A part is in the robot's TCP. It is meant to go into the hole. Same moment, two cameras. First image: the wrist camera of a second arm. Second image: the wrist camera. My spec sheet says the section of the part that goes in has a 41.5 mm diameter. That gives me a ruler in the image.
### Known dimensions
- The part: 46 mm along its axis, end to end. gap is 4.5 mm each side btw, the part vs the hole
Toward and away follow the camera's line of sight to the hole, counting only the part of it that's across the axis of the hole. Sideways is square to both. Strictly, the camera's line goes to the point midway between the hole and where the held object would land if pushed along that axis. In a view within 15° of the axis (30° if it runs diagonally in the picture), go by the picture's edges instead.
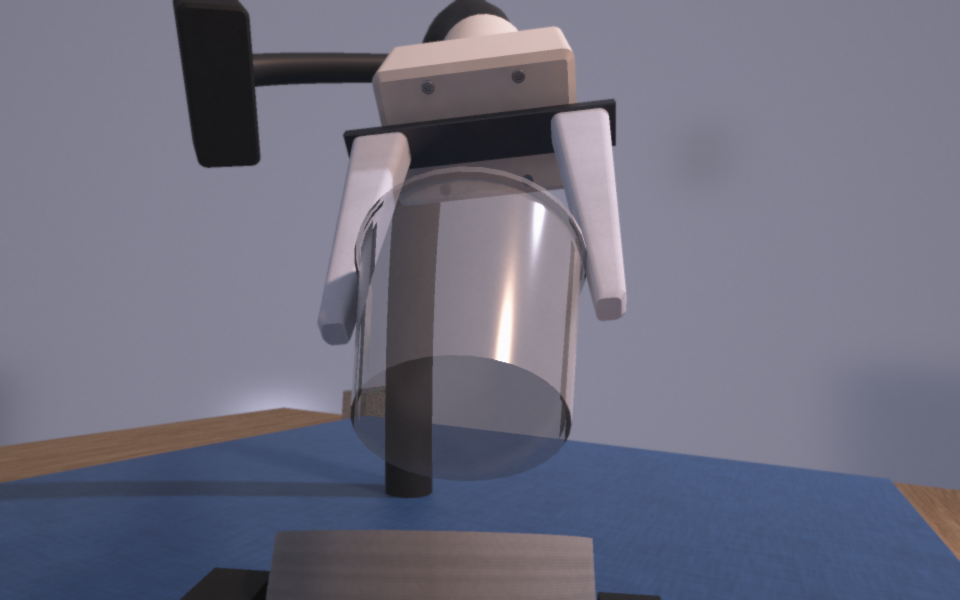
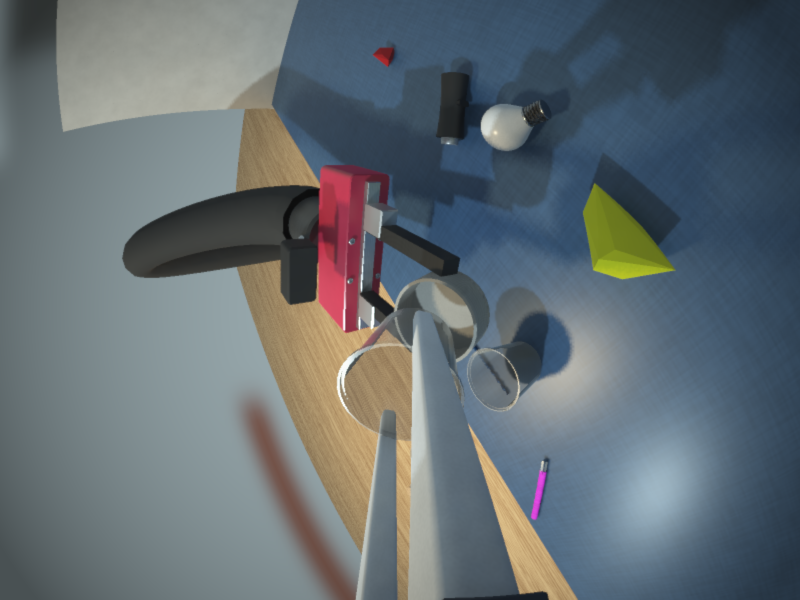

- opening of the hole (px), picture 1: x=436, y=537
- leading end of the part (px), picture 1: x=461, y=426
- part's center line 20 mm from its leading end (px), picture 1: x=466, y=346
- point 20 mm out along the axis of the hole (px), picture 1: x=442, y=423
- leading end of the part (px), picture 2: x=414, y=342
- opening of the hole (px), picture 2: x=433, y=323
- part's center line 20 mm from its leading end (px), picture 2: x=408, y=363
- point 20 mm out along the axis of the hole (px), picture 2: x=416, y=337
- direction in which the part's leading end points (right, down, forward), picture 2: [0.19, -0.45, 0.88]
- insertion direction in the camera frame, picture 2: [0.53, -0.33, 0.78]
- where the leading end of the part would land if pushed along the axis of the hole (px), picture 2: x=431, y=328
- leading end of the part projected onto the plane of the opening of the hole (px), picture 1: x=457, y=537
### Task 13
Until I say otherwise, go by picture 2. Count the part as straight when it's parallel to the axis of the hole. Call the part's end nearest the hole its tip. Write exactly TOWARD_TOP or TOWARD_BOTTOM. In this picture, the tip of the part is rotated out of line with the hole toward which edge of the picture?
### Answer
TOWARD_TOP
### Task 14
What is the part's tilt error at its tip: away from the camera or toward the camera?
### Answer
The tip is off by 12° away from the camera.
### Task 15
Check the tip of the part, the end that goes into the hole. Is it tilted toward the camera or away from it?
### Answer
Away from it
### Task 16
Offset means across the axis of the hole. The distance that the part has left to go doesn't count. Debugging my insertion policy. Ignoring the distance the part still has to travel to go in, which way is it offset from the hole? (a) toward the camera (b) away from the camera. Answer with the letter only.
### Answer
b
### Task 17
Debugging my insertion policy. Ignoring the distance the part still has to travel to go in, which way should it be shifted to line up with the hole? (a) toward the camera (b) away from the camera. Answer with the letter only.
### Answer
a
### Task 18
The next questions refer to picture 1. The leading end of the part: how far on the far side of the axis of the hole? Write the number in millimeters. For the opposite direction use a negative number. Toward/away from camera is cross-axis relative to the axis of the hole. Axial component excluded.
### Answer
-0.6
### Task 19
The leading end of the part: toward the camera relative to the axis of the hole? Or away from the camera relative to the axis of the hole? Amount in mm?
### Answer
toward, 0.6 mm
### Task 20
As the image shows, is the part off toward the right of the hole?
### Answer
Yes
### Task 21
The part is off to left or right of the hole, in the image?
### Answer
Right
